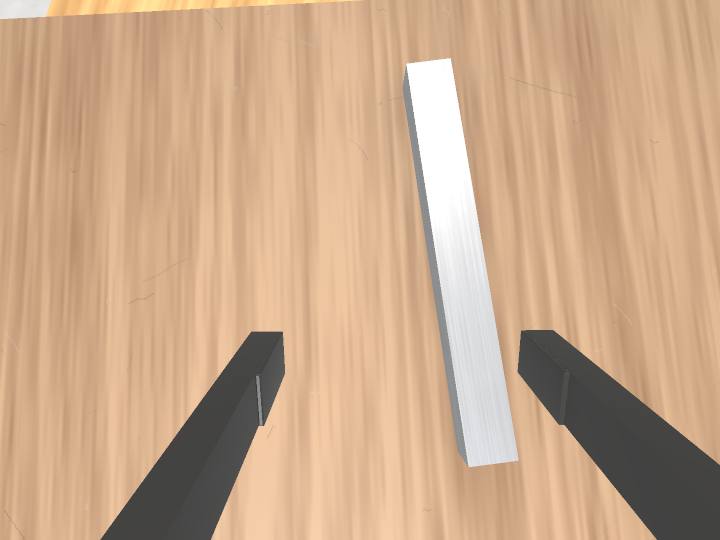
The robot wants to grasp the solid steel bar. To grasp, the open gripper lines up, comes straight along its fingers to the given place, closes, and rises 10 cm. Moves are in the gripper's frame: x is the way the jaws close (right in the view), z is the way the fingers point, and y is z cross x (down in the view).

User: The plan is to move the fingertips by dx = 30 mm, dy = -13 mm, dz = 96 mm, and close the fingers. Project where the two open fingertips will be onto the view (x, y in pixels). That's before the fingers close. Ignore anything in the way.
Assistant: (378, 246) and (508, 245)

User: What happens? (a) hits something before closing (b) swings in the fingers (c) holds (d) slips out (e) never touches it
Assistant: c
